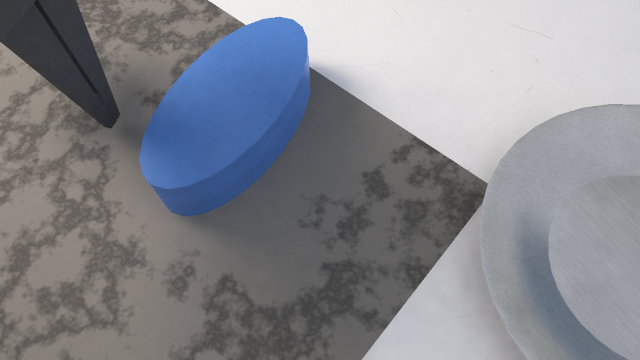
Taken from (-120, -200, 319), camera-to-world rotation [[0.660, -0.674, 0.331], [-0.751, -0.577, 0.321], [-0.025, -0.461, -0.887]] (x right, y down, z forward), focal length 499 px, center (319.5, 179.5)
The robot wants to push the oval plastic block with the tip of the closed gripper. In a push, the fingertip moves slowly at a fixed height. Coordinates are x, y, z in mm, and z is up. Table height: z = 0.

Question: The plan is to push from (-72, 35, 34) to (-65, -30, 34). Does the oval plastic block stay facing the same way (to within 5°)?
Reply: No
